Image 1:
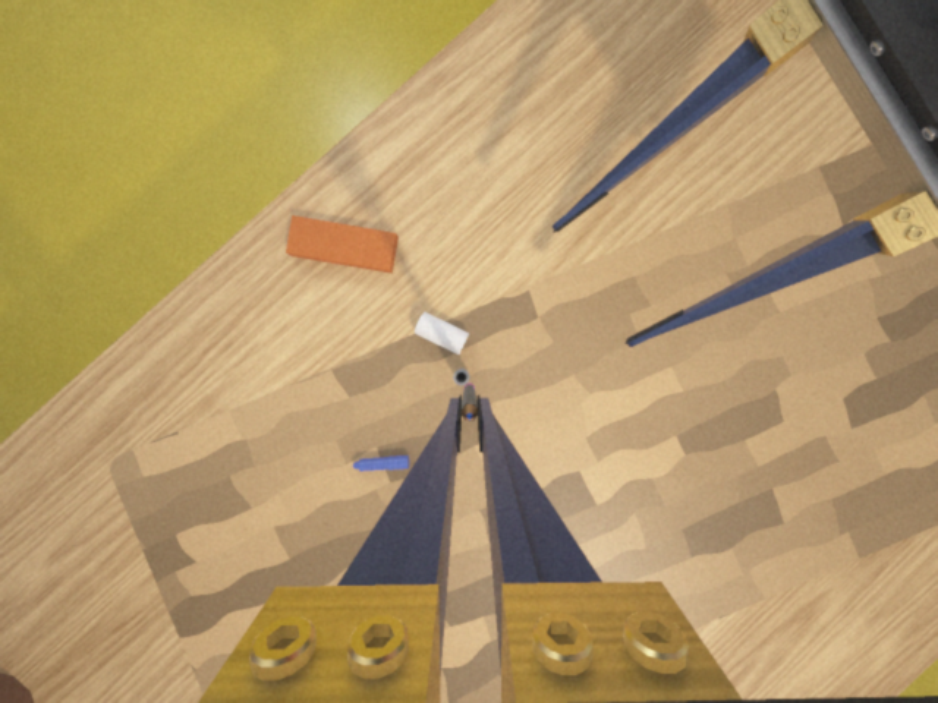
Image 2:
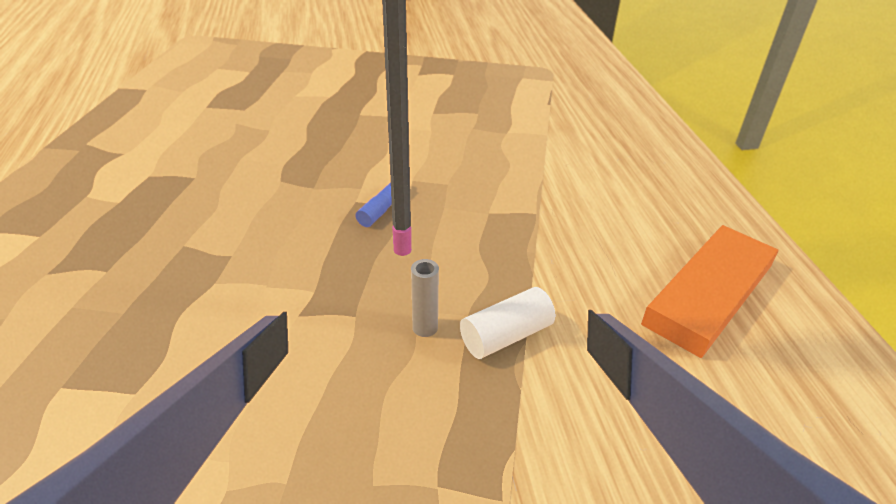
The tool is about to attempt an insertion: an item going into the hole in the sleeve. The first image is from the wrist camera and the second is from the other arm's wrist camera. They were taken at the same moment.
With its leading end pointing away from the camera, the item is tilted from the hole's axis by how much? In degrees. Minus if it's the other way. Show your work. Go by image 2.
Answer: If it were straight, the item would be seen about 49° from end-on
It's seen about 49° from end-on
Its tail end leans 49 - 49 = 0°
=> 0
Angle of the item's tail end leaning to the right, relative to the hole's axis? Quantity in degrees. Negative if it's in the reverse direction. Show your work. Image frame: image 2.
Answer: Leading end at (402, 251)
50 mm back along its center line: (398, 139)
If it were straight, that would be at (398, 139)
The difference has a component of 0.0 px to the right
At about 2.98 px/mm, that's 0.0 / 2.98 = 0.0 mm
Its tail end leans asin(0.0 / 50) = 0° that way
=> 0
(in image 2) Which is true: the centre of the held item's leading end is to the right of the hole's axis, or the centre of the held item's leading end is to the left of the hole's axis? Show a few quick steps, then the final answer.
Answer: Leading end at (402, 251), hole at (425, 268)
Gap along the axis ≈ 9.7 mm
Pushed straight in, it lands at (403, 270)
Its miss has a component of 21.7 px to the left
Scale that way ≈ 2.5 px/mm
Offset = 21.7 / 2.5 = 8.7 mm
=> Left
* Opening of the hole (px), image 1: (461, 377)
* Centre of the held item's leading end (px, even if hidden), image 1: (469, 388)
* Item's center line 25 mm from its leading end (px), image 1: (469, 391)
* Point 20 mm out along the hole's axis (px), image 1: (460, 378)
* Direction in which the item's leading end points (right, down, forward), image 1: [-0.02, 0.00, 1.00]
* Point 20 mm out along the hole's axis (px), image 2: (424, 229)
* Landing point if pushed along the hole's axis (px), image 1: (469, 387)
